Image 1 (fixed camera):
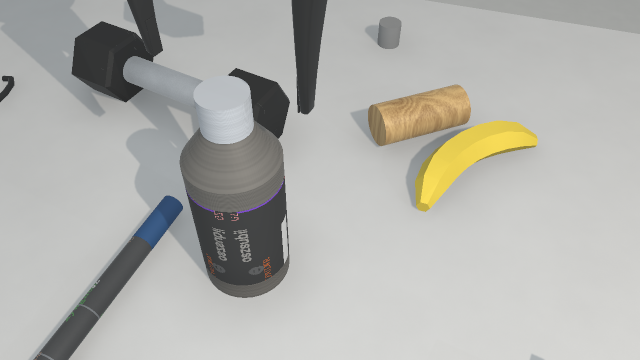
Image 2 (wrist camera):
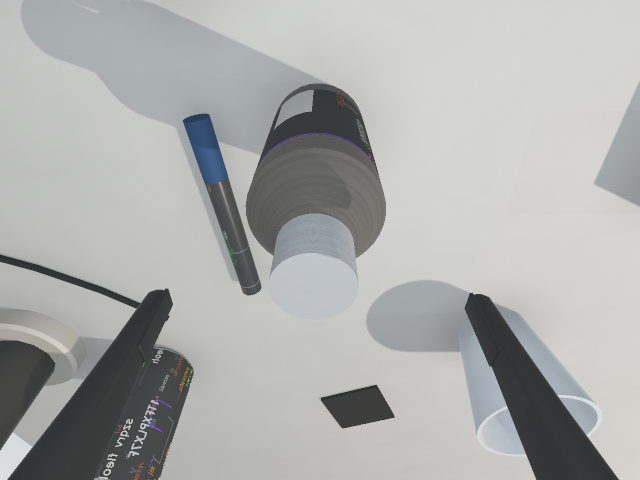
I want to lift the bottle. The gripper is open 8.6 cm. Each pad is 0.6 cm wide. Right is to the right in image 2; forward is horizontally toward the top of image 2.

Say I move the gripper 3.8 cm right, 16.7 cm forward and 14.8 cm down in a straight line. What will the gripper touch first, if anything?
The banana
